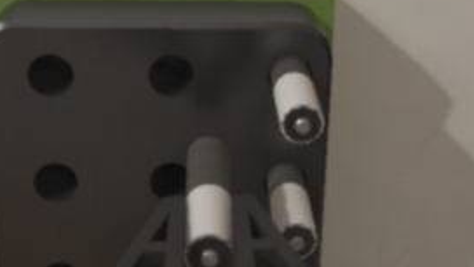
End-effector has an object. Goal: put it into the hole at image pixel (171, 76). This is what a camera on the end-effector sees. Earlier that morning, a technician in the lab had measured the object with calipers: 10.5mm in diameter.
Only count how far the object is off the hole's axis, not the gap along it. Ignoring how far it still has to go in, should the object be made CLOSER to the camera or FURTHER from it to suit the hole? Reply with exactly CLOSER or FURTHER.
CLOSER
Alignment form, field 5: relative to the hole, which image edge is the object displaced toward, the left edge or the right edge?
Right edge
